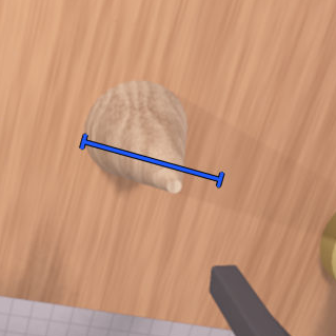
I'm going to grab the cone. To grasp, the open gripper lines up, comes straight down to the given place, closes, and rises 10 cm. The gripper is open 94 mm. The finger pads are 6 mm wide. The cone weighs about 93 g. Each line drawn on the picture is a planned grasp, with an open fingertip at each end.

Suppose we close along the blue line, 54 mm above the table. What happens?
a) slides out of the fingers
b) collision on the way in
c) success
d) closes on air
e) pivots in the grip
c
